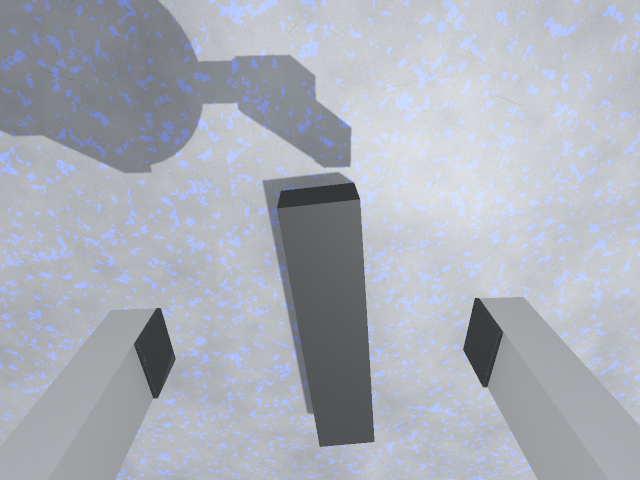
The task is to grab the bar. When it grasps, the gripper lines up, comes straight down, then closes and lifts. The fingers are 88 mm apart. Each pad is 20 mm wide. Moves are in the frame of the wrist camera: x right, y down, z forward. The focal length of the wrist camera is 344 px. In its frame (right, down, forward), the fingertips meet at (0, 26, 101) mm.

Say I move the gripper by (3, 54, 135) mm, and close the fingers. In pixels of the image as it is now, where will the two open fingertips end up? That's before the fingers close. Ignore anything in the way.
(260, 358) and (388, 354)

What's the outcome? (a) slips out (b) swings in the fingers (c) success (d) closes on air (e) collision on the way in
c
